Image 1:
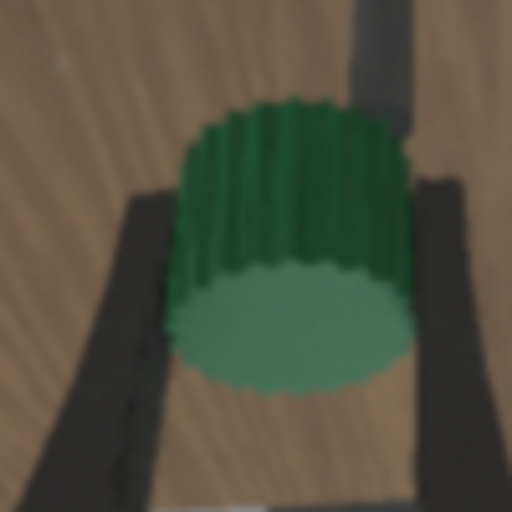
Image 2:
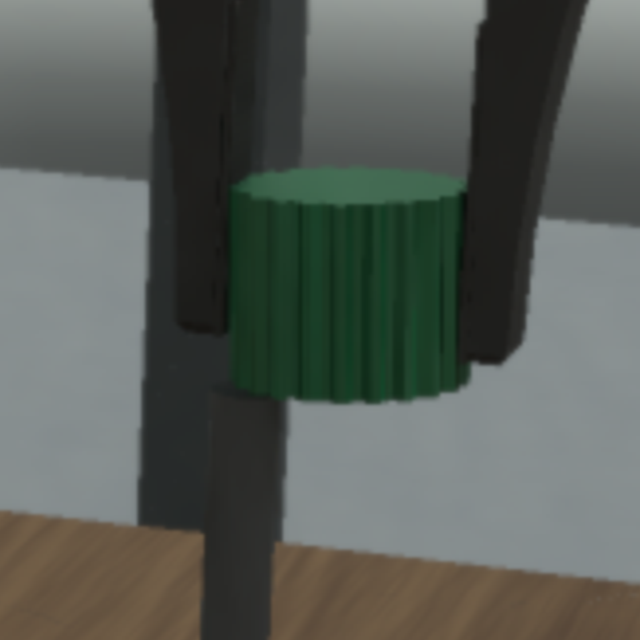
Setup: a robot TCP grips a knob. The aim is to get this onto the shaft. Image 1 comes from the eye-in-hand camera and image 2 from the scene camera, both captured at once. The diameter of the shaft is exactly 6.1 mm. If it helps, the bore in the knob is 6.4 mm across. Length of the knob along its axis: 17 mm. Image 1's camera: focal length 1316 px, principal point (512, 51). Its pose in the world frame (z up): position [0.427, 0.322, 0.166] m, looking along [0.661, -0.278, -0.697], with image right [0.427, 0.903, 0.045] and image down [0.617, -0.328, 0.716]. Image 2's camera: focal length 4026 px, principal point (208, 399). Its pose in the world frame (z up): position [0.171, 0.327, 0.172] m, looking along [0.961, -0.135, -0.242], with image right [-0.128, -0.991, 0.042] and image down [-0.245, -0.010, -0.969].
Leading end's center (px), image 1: (297, 171)
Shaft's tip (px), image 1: (380, 126)
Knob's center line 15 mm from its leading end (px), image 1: (295, 312)
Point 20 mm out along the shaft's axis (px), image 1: (374, 319)
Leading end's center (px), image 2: (350, 379)
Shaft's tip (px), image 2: (246, 389)
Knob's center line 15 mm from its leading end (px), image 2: (350, 207)
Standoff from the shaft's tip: 0.001 m
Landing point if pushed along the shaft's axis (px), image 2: (349, 387)
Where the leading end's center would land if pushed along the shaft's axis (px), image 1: (298, 164)
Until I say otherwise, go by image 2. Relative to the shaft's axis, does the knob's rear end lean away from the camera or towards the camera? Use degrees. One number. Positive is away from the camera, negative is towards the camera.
2
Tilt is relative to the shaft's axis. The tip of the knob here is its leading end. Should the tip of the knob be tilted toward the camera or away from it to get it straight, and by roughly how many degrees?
Away from the camera, 2°
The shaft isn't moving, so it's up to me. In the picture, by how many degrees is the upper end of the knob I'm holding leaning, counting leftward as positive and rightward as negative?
3°
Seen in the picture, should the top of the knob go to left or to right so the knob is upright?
right
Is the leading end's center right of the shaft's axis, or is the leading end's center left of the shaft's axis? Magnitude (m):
Right, 0.009 m
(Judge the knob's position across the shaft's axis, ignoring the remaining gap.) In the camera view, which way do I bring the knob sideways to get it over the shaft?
To the left
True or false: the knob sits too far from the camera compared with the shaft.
True
